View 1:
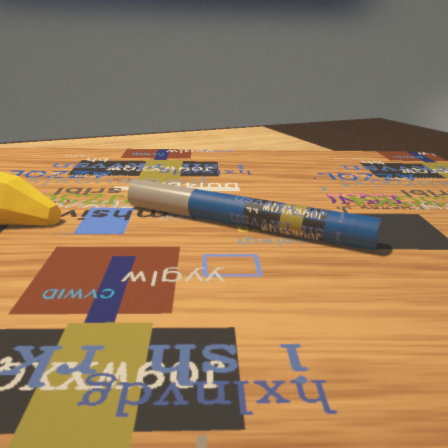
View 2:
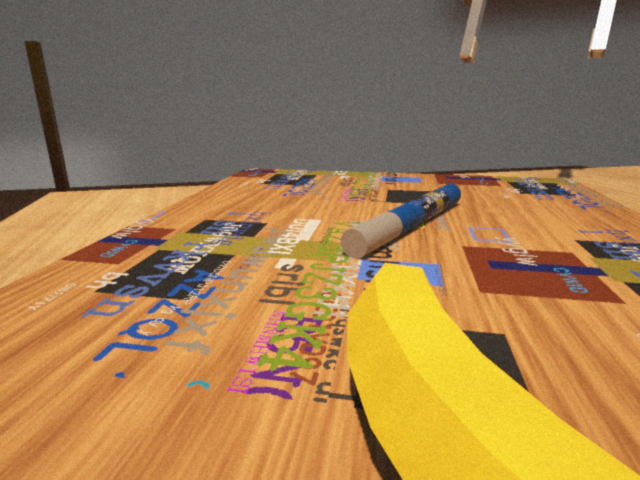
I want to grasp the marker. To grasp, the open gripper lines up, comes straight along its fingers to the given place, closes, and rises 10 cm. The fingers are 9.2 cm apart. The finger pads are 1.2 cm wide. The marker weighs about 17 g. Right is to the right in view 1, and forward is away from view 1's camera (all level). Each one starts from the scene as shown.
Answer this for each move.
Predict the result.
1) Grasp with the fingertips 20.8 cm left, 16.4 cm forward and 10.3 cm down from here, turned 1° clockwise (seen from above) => A finger hits the marker on the way in.
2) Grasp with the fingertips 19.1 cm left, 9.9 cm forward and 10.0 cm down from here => It's held firmly, and lifts cleanly.
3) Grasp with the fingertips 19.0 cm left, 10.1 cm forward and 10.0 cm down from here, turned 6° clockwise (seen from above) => It's held firmly, and lifts cleanly.
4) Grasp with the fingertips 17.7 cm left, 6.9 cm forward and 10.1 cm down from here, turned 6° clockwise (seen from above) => It's held firmly, and lifts cleanly.
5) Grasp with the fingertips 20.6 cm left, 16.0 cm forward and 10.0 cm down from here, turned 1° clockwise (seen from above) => A finger hits the marker on the way in.
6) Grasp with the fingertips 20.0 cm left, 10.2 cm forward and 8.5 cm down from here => The fingers miss it, and close on air.
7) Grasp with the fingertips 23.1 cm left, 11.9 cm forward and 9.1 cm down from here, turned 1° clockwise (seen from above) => The fingers miss it, and close on air.
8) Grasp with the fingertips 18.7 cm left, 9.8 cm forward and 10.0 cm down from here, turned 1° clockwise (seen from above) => It's held firmly, and lifts cleanly.
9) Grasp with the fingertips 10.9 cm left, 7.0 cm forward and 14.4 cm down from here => A finger hits the table on the way in.
